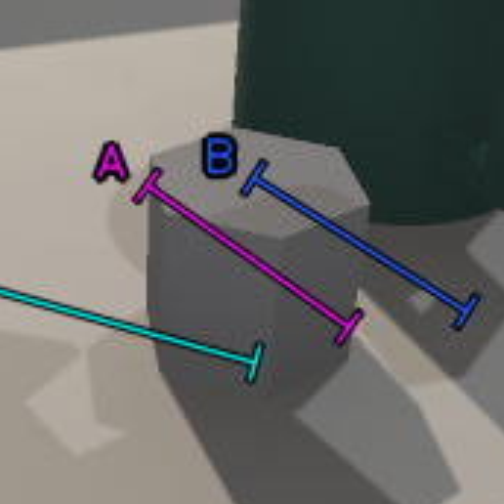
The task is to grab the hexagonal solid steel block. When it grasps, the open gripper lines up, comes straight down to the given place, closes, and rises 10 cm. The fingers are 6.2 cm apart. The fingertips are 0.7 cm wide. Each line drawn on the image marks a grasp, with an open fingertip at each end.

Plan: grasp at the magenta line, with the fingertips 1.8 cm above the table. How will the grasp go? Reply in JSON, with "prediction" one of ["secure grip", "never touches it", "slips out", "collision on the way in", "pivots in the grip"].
{"prediction": "secure grip"}
